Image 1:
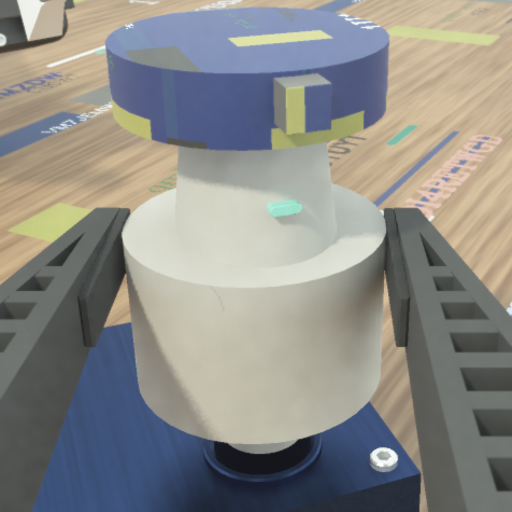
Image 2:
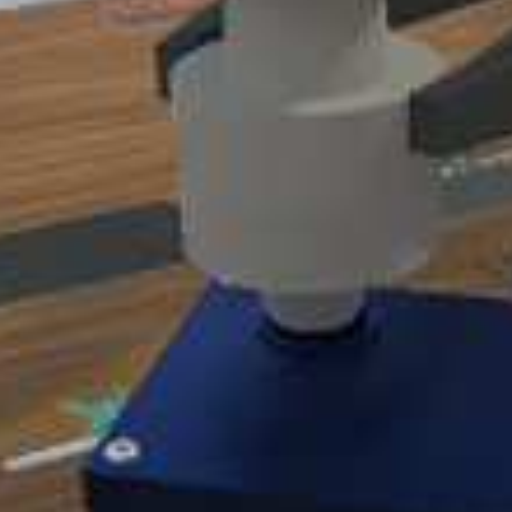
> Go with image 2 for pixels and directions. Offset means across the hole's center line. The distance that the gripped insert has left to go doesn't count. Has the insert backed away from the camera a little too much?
No

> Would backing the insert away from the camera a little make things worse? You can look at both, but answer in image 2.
No

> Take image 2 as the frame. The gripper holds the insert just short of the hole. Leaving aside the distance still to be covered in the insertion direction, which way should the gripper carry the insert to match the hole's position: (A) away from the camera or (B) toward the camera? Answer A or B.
A

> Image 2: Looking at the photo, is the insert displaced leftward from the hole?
Yes
